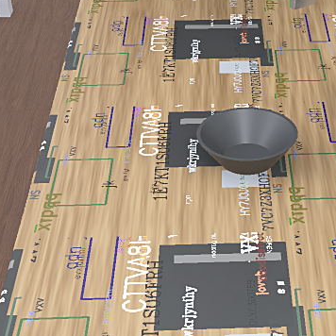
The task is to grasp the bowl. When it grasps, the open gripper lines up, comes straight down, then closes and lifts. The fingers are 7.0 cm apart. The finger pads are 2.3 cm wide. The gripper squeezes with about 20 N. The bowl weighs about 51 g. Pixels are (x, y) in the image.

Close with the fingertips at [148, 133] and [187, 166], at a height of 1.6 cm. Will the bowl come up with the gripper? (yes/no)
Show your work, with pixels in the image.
Way in: clear.
Between the pads: nothing. They close 0.5 cm to the side of it.
Answer: no
